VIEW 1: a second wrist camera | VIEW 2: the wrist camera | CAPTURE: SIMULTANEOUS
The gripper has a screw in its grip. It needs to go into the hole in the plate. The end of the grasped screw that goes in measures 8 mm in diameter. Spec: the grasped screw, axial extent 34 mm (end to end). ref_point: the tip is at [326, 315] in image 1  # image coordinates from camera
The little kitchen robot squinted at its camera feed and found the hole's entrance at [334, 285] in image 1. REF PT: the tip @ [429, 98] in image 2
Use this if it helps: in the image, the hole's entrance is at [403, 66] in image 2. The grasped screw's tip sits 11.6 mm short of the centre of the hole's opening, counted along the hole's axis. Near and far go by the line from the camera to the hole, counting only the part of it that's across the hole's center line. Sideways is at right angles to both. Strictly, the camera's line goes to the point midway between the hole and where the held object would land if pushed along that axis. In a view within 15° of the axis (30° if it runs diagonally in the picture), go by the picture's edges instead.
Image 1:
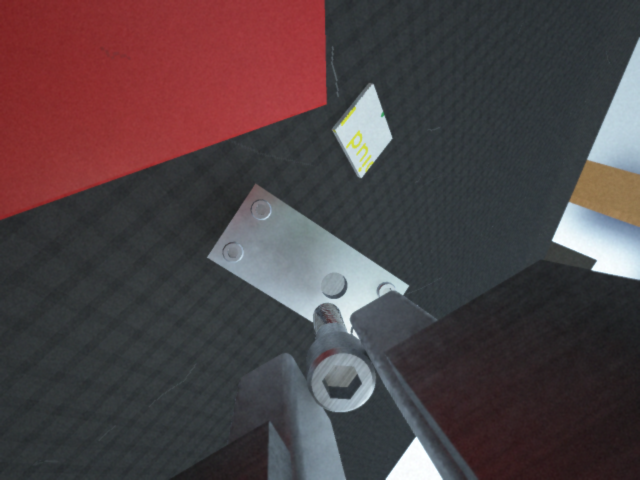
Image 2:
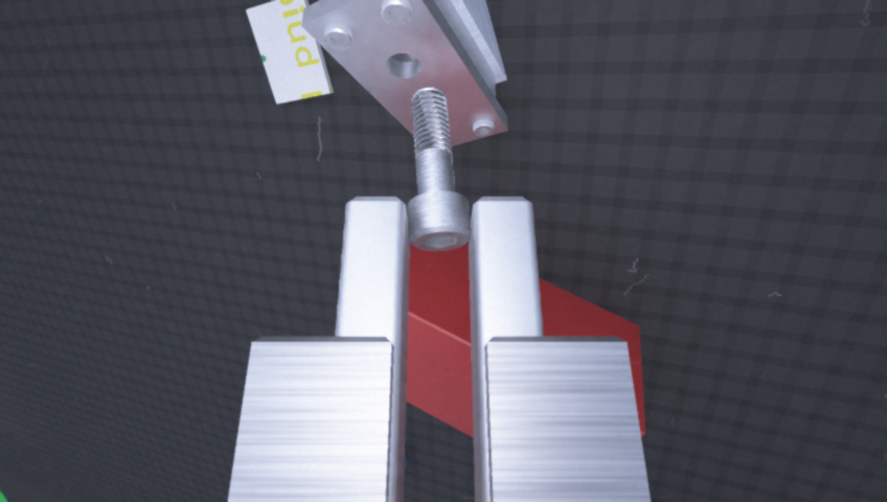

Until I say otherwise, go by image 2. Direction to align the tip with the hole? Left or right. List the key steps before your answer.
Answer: Tip at [429, 98], hole at [403, 66]
Gap along the axis ≈ 11.6 mm
Pushed straight in, it lands at [429, 56]
Its miss has a component of 25.6 px right
Scale that way ≈ 4.28 px/mm
Offset = 25.6 / 4.28 = 6.0 mm
Final answer: Left
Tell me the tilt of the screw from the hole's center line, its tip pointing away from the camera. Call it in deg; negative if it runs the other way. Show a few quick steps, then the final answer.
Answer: Tip at [429, 98]
30 mm back along its center line: [439, 222]
If it were straight, that would be at [427, 222]
The difference has a component of 0.6 px closer to the camera
At about 1.96 px/mm, that's 0.6 / 1.96 = 0.3 mm
Its back end leans asin(0.3 / 30) = 1° that way, so its tip points farther from the camera
Final answer: +1
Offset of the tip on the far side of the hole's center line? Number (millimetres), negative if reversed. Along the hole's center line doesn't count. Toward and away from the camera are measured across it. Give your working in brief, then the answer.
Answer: Image 2: tip at [429, 98], hole at [403, 66]
Image 1: tip at [326, 315], hole at [334, 285]
Let g be the gap along the axis, d the offset away from image 2's camera, and s the offset to the right in image 2
s ≈ 6.0 mm
In image 2 it looks 6.3 mm out along the axis: 0.75 g + 0.66 d - 0.02 s = 6.3
In image 1 it looks 5.3 mm out along the axis: 0.27 g - 0.94 d - 0.19 s = 5.3
Solving: g = 11.6 mm, d = -3.5 mm
Final answer: -3.5
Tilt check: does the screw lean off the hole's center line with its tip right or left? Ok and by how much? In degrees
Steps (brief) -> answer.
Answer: Tip at [429, 98]
30 mm back along its center line: [439, 222]
If it were straight, that would be at [427, 222]
The difference has a component of 11.2 px right
At about 5.02 px/mm, that's 11.2 / 5.02 = 2.2 mm
Its back end leans asin(2.2 / 30) = 4° that way, so its tip points left
Final answer: 4° left
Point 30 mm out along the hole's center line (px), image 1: [356, 315]
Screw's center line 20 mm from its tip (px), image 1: [334, 347]
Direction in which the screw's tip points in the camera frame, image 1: [-0.06, -0.12, 0.99]
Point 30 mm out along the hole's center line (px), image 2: [399, 178]
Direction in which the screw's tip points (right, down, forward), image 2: [-0.08, -0.93, 0.35]
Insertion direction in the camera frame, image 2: [0.00, -0.94, 0.35]
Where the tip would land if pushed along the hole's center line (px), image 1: [321, 304]
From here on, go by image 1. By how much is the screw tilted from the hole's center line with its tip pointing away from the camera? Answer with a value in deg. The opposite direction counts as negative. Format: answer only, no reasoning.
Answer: 0
